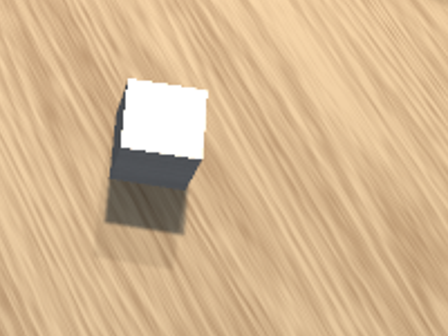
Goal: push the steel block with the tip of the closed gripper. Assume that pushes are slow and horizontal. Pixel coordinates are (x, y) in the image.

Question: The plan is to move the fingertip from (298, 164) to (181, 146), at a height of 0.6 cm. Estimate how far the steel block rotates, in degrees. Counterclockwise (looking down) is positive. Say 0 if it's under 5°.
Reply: 0
